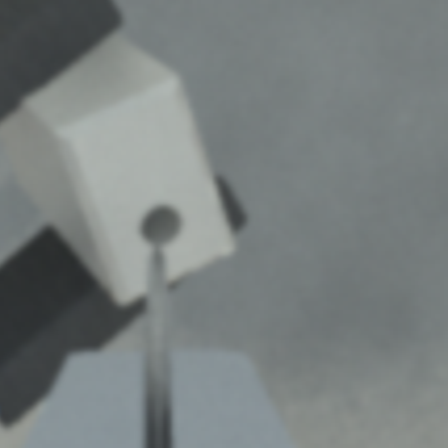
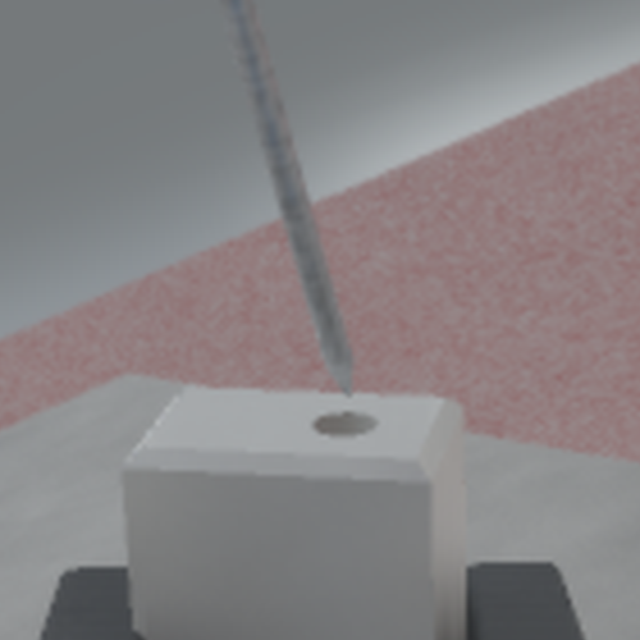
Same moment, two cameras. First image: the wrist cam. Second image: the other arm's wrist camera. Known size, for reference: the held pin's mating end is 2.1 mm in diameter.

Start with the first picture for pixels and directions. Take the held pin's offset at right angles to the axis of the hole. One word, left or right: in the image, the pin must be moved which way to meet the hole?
right

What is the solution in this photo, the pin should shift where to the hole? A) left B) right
B

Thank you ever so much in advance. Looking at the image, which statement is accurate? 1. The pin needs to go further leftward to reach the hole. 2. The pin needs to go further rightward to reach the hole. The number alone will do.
2

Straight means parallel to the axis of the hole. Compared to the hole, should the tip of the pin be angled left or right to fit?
Left.

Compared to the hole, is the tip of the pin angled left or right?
Right.

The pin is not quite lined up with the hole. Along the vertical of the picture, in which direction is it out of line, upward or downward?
Downward
